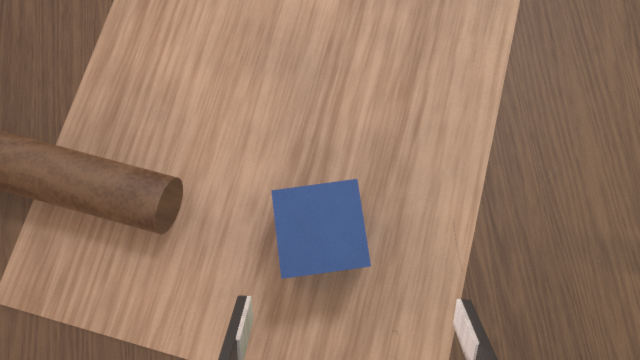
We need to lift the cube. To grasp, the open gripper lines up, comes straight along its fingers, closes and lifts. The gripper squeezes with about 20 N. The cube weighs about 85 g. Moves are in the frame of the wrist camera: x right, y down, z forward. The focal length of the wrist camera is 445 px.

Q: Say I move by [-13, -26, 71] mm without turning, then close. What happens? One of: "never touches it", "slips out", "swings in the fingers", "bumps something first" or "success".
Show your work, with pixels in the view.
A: Open fingertips: [247, 223] and [391, 225]
Their height above the table: 29 mm
Way in: clear.
The fingers overlap it by 25 mm from their tips.
Width at the pads: 48 mm
Once gripped, the pads press on it about 5° from head-on.
Weight: about 85 g
Center of mass: [320, 231]
The pads can hold that.
Answer: success
